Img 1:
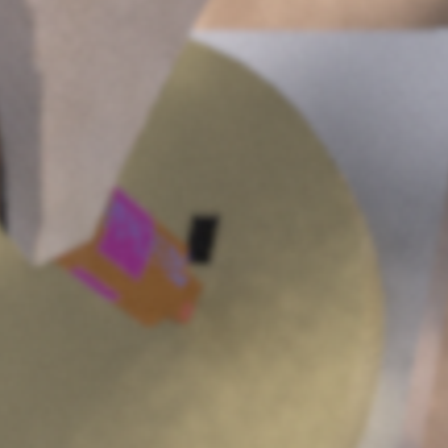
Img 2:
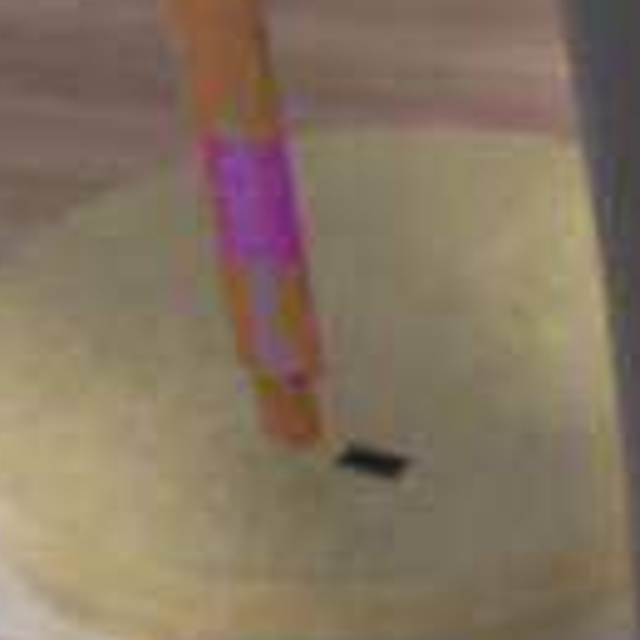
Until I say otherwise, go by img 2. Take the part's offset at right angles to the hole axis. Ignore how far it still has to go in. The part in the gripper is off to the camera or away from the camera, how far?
Away from the camera, 3 mm.

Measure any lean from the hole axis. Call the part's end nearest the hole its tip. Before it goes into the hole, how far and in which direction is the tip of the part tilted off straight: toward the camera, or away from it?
3° toward the camera

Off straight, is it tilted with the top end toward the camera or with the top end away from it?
Top away

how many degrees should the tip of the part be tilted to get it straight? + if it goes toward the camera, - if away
-3°

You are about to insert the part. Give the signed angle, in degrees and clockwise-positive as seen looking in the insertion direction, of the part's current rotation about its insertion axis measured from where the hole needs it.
+14°

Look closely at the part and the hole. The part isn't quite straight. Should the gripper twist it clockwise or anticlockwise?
anticlockwise

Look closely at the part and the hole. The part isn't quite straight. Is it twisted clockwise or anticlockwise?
clockwise

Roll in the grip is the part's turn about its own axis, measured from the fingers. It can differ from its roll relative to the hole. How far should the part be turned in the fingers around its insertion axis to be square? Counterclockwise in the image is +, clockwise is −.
-29°

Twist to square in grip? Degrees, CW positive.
+29°

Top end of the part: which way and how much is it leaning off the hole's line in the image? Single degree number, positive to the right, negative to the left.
-3°

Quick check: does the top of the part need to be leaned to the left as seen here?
No.

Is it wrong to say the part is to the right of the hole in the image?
Yes
